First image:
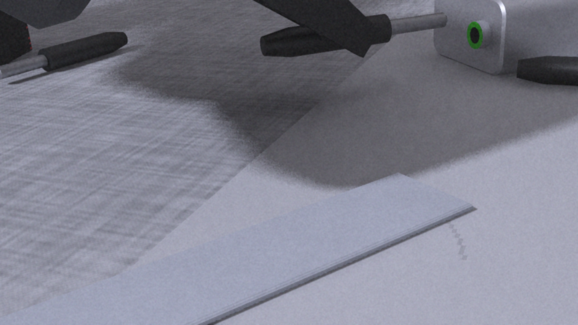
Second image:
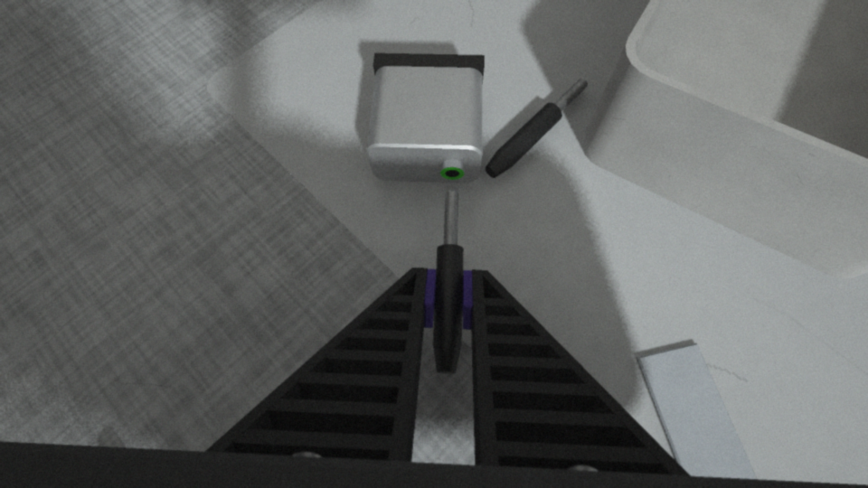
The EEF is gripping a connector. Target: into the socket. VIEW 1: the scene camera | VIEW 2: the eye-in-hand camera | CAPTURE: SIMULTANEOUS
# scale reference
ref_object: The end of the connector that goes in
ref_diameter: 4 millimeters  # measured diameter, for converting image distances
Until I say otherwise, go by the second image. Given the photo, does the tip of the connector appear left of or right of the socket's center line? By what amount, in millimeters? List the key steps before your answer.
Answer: Tip at (452, 192), socket at (452, 173)
Gap along the axis ≈ 9.9 mm
Pushed straight in, it lands at (453, 163)
Its miss has a component of 0.4 px right
Scale that way ≈ 3.22 px/mm
Offset = 0.4 / 3.22 = 0.1 mm
Final answer: 0.1 mm right

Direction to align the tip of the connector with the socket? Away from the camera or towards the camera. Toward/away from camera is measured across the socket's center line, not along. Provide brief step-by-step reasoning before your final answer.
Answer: The second image: tip at (452, 192), socket at (452, 173)
The first image: tip at (444, 19), socket at (474, 35)
Let g be the gap along the axis, d the offset away from the second image's camera, and s the offset to the right in the second image
s ≈ 0.1 mm
In the second image it looks 5.6 mm out along the axis: 0.85 g + 0.52 d = 5.6
In the first image it looks -5.3 mm across the axis (down is positive): 0.97 d + 0.26 s = -5.3
Solving: g = 9.9 mm, d = -5.5 mm
Final answer: away

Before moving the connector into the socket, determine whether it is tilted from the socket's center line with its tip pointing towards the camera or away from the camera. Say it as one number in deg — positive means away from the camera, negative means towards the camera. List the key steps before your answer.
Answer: Tip at (452, 192)
50 mm back along its center line: (446, 364)
If it were straight, that would be at (446, 364)
The difference has a component of 0.4 px away from the camera
At about 0.56 px/mm, that's 0.4 / 0.56 = 0.7 mm
Its rear end leans asin(0.7 / 50) = 1° that way, so its tip points towards the camera
Final answer: -1

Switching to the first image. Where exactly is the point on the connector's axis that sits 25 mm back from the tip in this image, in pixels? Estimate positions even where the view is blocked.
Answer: (361, 31)

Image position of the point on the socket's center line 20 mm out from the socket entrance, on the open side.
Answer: (411, 44)

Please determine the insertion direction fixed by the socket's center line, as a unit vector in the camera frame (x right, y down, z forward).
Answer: [0.94, -0.18, 0.30]

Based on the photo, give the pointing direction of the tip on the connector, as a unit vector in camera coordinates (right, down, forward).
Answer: [0.94, -0.19, 0.29]

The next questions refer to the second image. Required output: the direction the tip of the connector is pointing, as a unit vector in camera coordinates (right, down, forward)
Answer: [0.04, -0.93, 0.37]

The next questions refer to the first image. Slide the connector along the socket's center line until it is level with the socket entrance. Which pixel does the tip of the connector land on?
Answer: (476, 15)
